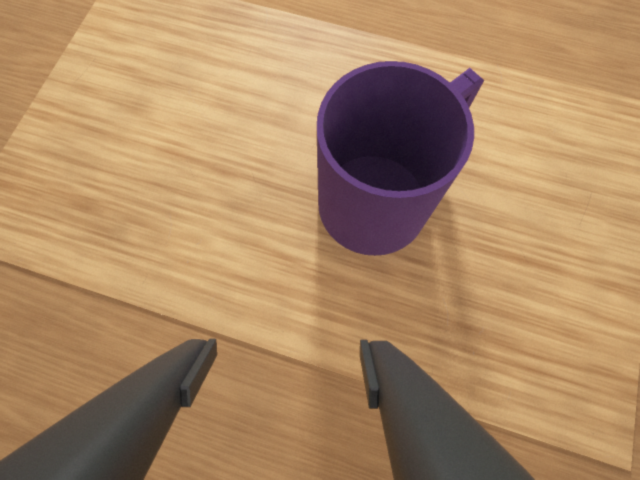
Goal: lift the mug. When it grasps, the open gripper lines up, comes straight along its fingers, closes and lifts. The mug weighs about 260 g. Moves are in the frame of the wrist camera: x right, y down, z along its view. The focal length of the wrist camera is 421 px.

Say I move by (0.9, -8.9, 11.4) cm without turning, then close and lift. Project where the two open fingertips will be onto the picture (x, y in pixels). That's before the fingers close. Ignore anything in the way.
(282, 138) and (357, 138)

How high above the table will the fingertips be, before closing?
8.6 cm

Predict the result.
It's held firmly, and lifts cleanly.
